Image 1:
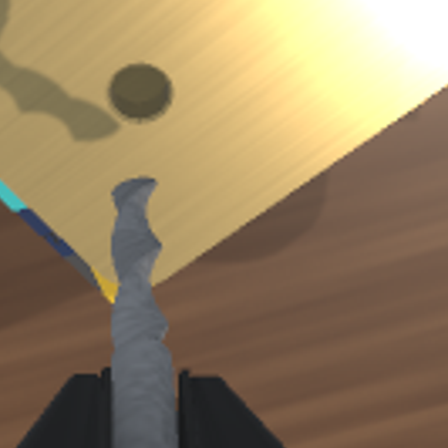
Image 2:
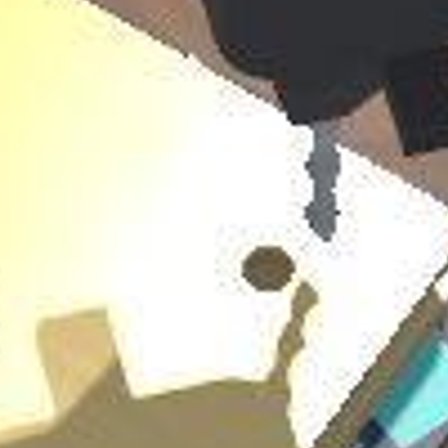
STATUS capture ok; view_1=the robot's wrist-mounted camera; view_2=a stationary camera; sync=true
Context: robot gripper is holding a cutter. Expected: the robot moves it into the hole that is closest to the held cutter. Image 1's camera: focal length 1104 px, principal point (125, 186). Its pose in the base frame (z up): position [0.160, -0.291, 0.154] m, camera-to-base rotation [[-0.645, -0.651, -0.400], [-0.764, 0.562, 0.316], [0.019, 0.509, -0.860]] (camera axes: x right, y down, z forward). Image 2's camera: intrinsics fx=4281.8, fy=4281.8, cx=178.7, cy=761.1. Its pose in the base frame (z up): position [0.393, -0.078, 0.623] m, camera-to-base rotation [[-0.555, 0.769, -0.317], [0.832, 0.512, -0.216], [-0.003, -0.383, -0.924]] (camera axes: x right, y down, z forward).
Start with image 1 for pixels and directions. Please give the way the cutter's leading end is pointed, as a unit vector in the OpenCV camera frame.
[-0.01, -0.49, 0.87]

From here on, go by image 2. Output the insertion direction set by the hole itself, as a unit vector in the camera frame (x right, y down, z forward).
[0.00, 0.38, 0.92]

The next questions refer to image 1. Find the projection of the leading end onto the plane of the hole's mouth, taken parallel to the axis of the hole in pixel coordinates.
(132, 148)

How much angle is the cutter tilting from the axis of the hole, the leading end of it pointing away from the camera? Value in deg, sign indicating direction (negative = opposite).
+1

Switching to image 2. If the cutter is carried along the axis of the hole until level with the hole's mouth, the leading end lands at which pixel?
(318, 261)

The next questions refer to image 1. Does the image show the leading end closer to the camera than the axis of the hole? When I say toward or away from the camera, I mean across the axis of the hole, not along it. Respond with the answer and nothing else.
no

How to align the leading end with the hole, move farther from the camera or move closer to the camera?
closer

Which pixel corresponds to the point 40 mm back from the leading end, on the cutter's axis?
(142, 396)

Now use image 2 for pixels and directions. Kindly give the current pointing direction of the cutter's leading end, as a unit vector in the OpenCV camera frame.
[0.02, 0.37, 0.93]

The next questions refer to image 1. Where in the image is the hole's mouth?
(139, 93)

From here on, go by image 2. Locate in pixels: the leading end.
(320, 228)

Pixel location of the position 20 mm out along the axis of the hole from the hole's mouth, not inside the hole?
(270, 205)

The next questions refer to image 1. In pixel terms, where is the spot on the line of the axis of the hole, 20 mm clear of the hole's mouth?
(144, 170)

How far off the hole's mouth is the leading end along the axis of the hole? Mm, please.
10 mm

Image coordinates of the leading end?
(134, 187)

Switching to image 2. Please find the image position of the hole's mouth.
(268, 268)

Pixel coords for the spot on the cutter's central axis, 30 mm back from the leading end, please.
(321, 130)

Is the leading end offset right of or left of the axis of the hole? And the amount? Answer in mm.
right, 8 mm

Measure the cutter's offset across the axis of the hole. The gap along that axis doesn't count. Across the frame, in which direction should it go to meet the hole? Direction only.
left

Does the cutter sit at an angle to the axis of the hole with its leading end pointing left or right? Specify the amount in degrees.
right, 1 degree
